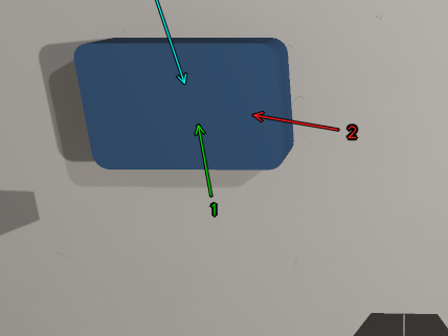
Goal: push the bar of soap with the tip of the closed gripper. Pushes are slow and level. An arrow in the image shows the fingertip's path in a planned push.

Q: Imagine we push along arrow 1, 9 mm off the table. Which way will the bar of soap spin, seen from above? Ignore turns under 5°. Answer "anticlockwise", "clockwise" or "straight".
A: straight
